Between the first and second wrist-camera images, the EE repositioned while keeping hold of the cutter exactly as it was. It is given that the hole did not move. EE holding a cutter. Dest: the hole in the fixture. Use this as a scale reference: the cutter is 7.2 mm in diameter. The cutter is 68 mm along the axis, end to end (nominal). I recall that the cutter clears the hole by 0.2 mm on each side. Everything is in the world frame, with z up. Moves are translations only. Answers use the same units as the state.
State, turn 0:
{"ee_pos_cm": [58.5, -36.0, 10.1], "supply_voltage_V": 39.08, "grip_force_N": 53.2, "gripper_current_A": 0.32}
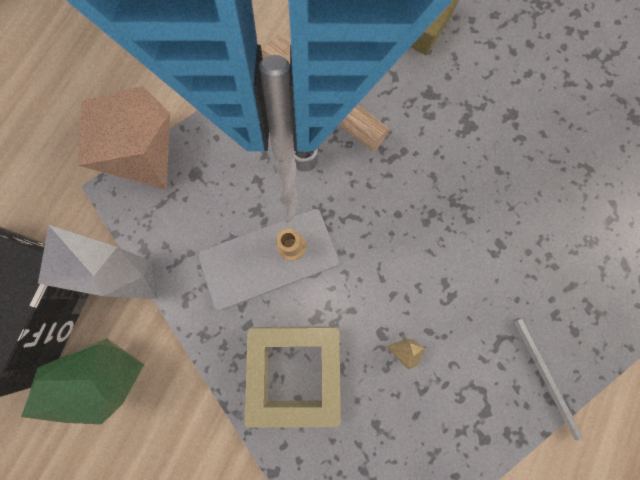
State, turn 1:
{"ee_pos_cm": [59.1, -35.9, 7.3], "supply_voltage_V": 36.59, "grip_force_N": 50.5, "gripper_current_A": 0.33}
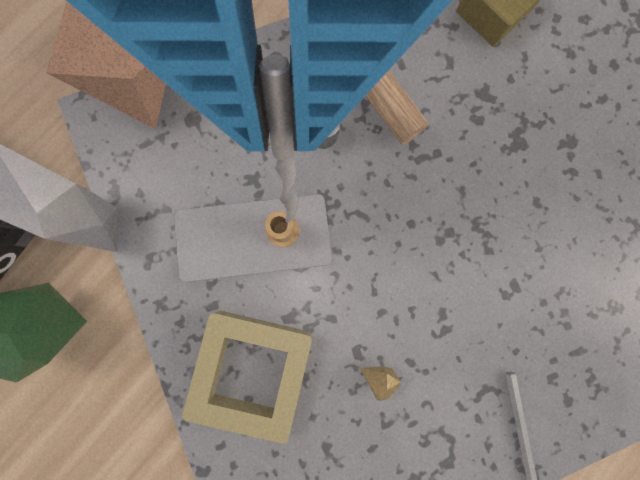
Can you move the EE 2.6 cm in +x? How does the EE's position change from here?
[2.6, 0.0, 0.0]
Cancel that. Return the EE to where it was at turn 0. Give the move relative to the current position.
[-0.6, -0.1, 2.8]
